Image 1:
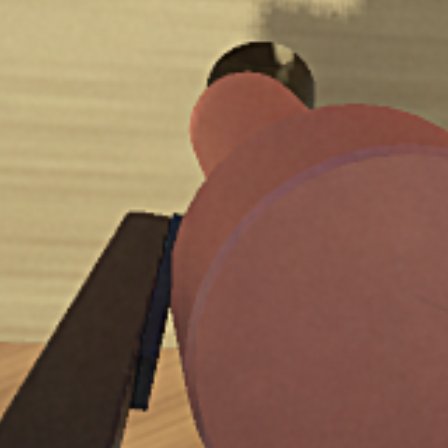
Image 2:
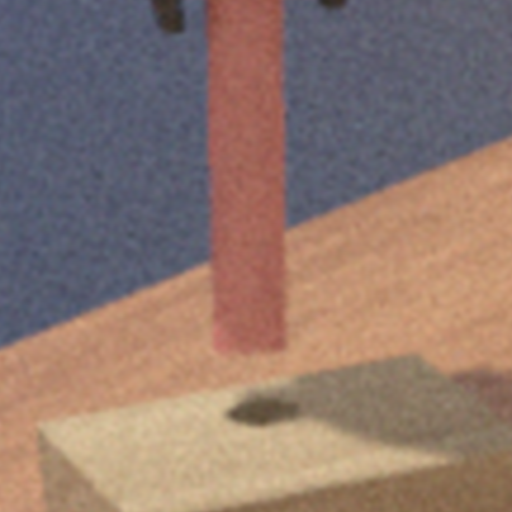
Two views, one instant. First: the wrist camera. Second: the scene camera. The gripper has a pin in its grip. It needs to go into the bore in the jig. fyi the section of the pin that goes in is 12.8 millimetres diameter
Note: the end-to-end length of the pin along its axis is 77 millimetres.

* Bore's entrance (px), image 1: [260, 93]
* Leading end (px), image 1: [246, 128]
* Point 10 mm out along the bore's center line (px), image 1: [259, 124]
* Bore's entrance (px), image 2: [262, 412]
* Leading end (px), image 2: [250, 350]
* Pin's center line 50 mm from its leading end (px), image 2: [245, 60]
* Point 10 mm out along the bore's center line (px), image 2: [258, 358]
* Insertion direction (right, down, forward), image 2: [0.04, 0.93, 0.36]
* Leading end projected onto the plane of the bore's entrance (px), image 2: [254, 413]
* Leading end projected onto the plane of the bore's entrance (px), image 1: [249, 91]

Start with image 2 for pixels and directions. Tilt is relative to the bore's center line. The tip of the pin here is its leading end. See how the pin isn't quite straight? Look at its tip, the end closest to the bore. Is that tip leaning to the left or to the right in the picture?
Left

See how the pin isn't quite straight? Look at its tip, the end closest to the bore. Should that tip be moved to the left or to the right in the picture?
Right

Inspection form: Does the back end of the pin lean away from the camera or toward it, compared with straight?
The back end leans 14.5° away from the camera.

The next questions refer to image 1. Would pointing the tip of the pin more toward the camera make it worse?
No
